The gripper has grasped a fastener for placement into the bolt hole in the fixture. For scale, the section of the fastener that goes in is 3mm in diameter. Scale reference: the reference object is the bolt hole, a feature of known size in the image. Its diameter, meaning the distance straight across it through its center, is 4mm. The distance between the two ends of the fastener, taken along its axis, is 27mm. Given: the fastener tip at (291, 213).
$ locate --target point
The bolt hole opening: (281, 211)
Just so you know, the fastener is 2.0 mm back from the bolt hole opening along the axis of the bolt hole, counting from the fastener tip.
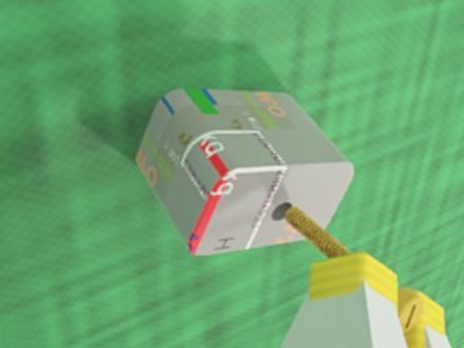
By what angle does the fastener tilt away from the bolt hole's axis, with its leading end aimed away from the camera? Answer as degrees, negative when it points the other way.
7

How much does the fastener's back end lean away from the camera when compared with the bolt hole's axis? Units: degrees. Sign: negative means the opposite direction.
-7

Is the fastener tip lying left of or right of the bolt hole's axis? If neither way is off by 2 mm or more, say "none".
none

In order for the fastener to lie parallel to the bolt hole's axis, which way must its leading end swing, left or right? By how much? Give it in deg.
9° right

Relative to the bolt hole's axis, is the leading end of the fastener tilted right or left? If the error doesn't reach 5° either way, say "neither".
Left

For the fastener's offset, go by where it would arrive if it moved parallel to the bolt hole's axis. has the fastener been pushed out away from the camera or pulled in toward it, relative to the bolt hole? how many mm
pulled in toward the camera, 0.8 mm

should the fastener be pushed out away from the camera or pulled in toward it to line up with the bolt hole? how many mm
pushed out away from the camera, 0.8 mm
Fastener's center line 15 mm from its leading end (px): (351, 265)
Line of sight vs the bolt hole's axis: 56°
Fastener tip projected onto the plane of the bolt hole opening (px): (285, 205)
